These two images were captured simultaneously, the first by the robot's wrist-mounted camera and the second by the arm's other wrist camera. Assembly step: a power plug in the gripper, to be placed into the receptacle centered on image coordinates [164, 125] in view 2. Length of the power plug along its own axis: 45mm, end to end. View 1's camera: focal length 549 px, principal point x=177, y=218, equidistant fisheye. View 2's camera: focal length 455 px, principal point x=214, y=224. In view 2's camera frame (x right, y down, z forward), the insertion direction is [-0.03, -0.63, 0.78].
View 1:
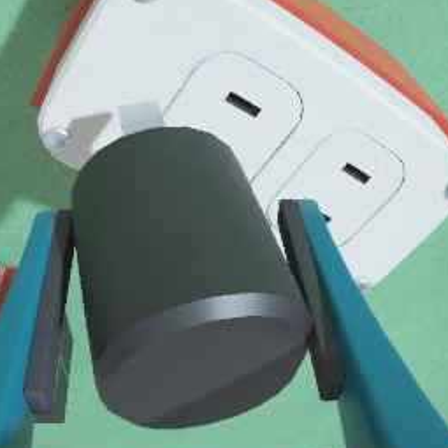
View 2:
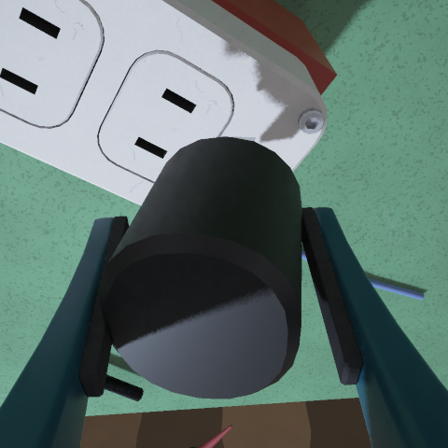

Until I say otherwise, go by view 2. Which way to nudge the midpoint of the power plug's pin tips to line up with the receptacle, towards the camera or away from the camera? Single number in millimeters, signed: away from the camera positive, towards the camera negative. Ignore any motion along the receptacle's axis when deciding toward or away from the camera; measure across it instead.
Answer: -4.7
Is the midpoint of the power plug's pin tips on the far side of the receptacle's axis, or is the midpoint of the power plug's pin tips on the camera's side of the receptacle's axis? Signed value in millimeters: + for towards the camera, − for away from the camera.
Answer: -4.7
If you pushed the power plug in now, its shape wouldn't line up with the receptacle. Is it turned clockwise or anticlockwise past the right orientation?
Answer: It's turned anticlockwise past it.
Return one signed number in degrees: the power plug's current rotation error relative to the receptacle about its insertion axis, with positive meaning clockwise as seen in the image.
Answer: -34
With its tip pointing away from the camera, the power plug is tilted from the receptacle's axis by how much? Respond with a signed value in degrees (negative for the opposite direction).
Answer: 6
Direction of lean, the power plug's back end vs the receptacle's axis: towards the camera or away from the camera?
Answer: towards
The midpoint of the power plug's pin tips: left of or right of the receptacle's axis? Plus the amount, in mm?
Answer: 15.3 mm right
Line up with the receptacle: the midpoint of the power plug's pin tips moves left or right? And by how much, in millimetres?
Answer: 15.3 mm left
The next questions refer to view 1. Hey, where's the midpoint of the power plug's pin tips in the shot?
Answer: x=139, y=137
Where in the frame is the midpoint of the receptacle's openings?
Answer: x=223, y=130
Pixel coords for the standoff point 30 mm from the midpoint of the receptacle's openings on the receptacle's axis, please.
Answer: x=244, y=236
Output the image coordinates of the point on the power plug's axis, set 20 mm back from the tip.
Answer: x=163, y=222
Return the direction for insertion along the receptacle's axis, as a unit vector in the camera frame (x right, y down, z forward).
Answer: [-0.03, -0.63, 0.78]
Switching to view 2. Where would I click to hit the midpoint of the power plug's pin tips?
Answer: x=238, y=169
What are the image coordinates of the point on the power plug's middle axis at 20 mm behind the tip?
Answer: x=225, y=222
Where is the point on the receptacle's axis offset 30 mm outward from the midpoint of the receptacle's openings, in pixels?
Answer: x=154, y=210
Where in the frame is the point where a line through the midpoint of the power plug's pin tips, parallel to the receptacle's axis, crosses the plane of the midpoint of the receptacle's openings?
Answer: x=235, y=144
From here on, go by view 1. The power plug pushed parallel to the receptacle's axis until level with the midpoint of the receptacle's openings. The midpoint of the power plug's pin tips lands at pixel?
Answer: x=140, y=108
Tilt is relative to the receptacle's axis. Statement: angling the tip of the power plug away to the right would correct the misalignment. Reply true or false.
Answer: true
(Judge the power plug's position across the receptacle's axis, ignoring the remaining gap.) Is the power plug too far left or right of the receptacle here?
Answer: left
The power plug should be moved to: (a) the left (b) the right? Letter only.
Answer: b
